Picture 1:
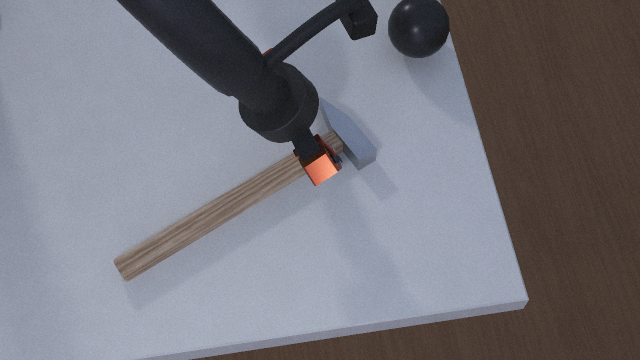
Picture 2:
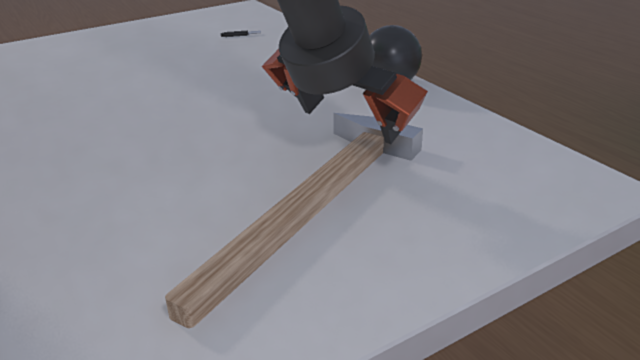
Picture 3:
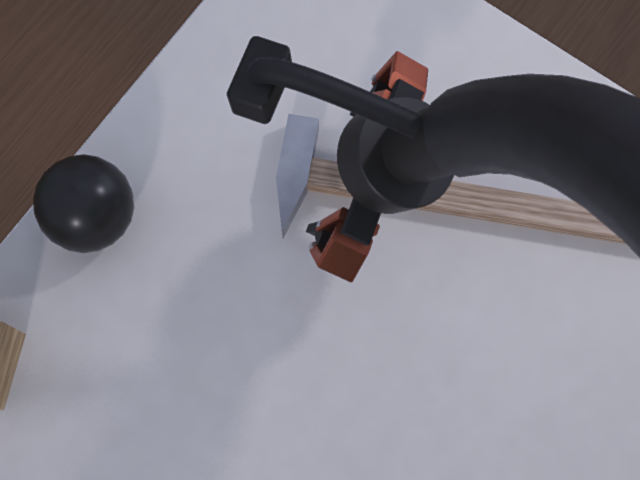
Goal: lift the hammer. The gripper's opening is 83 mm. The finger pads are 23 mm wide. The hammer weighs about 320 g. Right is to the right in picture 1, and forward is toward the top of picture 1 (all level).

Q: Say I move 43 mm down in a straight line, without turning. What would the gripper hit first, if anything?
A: The table
